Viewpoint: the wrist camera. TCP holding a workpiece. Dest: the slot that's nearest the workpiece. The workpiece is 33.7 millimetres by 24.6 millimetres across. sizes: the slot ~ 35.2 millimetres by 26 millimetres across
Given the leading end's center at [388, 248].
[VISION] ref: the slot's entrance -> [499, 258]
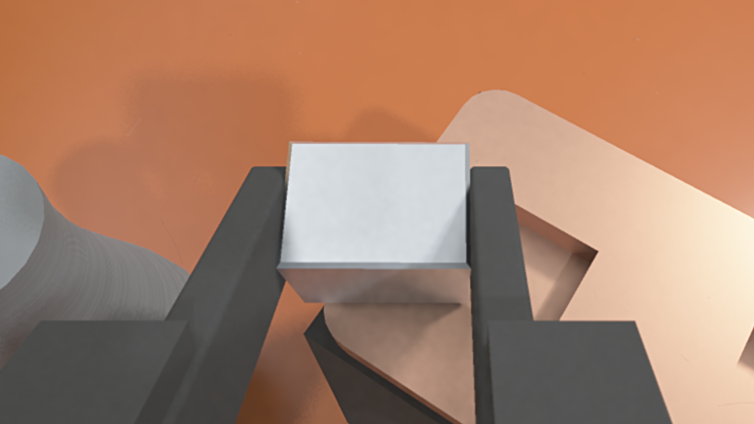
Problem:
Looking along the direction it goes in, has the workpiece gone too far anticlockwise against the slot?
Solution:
Yes
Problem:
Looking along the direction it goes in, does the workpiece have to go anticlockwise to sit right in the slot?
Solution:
No
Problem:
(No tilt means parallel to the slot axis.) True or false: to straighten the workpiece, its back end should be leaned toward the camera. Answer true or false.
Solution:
false
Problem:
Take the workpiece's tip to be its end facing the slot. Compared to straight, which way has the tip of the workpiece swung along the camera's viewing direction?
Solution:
Away from the camera
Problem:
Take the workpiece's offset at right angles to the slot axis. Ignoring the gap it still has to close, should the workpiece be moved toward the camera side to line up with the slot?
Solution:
Yes
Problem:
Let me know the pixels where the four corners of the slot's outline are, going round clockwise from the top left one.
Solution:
[461, 173], [599, 251], [540, 352], [397, 264]
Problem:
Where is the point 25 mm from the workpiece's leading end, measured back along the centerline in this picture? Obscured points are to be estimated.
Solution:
[377, 204]
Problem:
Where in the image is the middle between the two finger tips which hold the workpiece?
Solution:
[382, 206]
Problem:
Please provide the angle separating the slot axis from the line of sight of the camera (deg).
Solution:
20 deg
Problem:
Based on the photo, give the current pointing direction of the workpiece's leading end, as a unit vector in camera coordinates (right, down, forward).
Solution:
[-0.01, 0.37, 0.93]
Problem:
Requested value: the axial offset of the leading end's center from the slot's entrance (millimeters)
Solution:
0.6 mm
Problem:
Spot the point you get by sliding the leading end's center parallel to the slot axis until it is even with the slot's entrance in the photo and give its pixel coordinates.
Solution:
[388, 248]
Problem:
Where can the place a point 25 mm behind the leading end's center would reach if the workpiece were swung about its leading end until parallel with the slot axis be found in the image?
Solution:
[377, 200]
